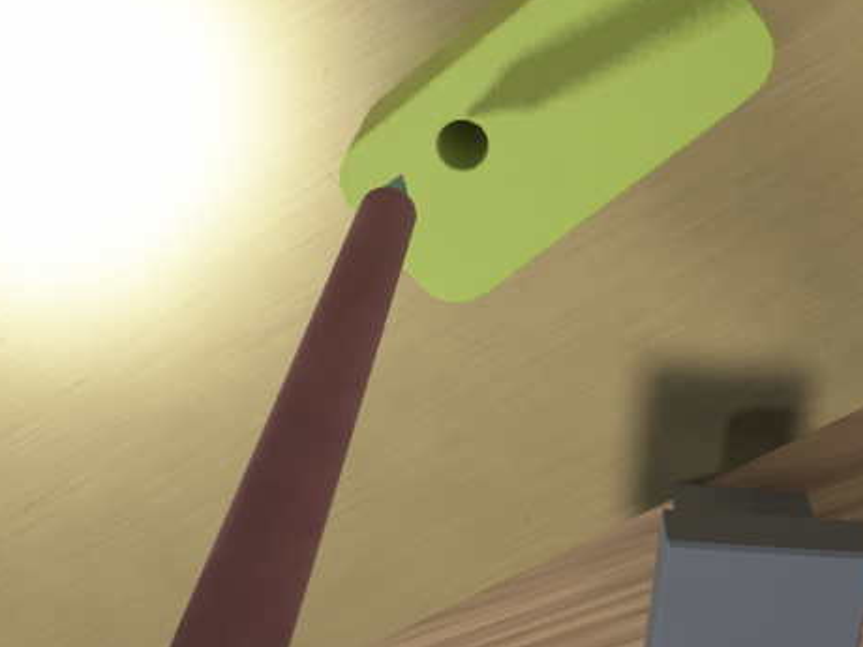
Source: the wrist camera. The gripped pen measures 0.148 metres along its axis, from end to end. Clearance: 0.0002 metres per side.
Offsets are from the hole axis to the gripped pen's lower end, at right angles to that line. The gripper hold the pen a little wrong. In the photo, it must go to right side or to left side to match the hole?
Right side
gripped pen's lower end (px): [401, 177]
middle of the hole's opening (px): [462, 145]
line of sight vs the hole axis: 17°
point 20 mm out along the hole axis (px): [455, 179]
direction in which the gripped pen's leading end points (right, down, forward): [0.01, -0.46, 0.89]
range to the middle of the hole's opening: 23.2 cm
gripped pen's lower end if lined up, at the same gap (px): [455, 178]
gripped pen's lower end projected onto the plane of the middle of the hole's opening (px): [413, 143]
